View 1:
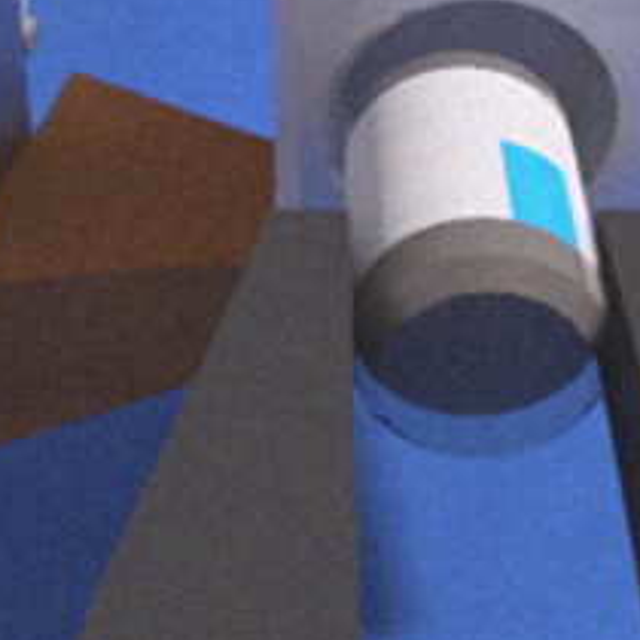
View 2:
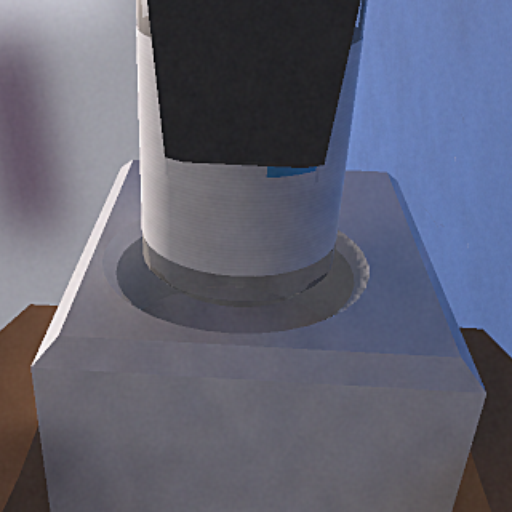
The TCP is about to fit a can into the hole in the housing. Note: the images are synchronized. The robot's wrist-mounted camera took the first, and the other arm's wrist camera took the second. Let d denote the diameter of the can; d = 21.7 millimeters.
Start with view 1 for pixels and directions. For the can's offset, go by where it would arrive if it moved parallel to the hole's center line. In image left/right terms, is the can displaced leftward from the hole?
Yes
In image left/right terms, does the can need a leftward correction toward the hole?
No
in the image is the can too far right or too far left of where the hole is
too far left
